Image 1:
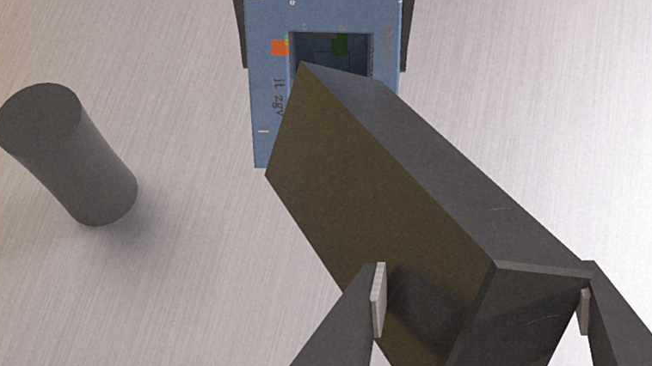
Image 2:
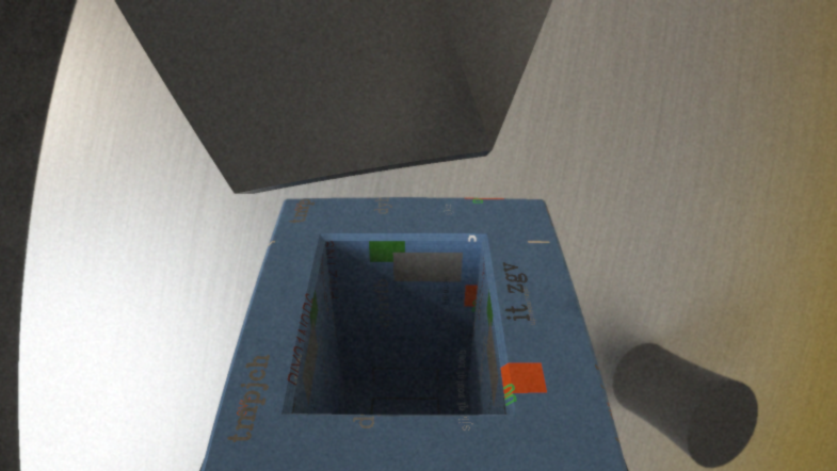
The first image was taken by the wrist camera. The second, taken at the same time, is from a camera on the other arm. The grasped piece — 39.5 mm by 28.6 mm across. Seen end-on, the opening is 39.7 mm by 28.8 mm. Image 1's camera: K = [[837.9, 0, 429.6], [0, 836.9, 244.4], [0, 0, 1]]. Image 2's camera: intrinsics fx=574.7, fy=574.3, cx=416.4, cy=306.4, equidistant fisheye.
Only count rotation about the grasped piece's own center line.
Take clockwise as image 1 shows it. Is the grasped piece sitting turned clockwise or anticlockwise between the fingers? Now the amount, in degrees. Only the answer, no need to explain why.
26 deg clockwise
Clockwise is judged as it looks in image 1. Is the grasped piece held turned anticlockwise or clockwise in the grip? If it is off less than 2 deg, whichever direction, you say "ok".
Clockwise
